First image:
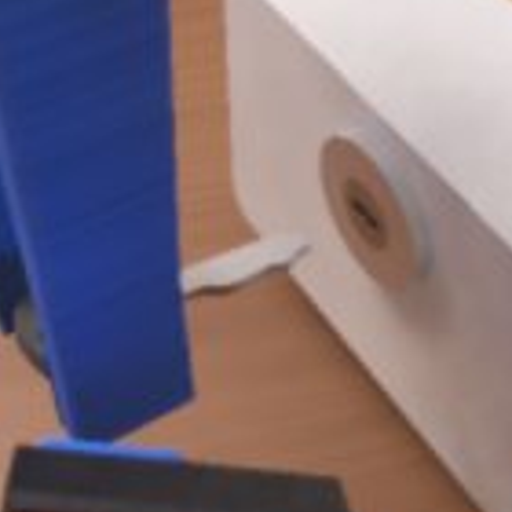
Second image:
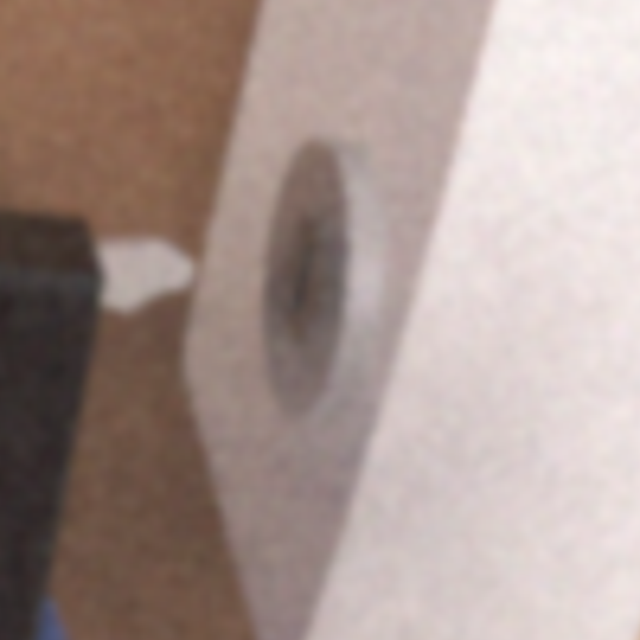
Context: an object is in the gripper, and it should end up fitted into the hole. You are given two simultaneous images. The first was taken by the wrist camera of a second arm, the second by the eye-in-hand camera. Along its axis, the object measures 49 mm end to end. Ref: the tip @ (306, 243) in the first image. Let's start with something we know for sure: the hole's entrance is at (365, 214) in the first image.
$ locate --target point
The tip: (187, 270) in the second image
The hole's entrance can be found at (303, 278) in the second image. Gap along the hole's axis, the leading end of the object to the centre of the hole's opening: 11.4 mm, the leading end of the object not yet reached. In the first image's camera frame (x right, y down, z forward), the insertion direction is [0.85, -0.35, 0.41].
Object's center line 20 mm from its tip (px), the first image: (200, 284)
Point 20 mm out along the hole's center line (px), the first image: (260, 266)
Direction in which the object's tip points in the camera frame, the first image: [0.80, -0.22, 0.55]
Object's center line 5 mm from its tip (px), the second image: (137, 273)
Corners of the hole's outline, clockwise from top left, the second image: (309, 241), (314, 252), (297, 315), (293, 303)
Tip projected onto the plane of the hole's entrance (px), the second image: (303, 278)
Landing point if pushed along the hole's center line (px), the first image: (365, 215)
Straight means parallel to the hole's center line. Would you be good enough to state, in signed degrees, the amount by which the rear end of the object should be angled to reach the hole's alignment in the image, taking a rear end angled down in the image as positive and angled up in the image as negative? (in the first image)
+4°
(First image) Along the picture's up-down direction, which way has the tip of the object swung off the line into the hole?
Downward
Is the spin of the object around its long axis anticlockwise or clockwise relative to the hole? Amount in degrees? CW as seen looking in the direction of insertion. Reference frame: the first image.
8 degrees anticlockwise
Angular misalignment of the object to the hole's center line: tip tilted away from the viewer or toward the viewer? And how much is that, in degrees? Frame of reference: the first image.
11 degrees away
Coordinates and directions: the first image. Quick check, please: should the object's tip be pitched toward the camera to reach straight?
Yes
